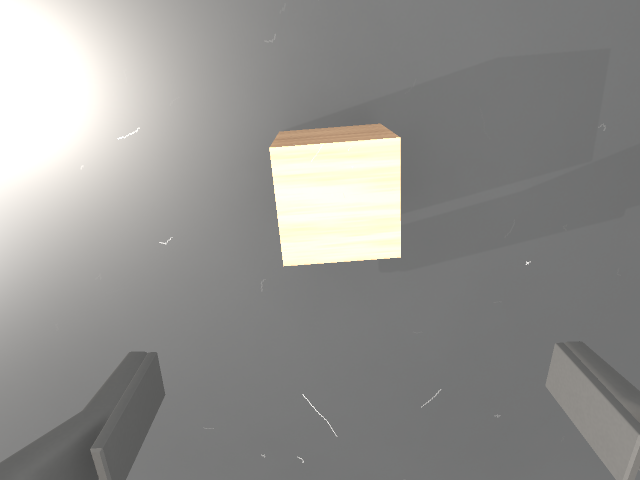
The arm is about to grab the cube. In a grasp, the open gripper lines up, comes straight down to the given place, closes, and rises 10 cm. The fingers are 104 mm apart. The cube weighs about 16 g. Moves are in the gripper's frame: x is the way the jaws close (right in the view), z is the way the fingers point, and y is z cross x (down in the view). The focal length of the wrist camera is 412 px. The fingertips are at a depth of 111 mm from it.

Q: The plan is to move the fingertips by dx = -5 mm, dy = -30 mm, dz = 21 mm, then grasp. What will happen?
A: It's held firmly, and lifts cleanly.

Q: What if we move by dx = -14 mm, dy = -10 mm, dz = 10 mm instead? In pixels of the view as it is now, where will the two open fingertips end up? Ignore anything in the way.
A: [117, 323] and [486, 314]

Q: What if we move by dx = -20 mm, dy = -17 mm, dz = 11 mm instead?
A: [94, 299] and [467, 290]
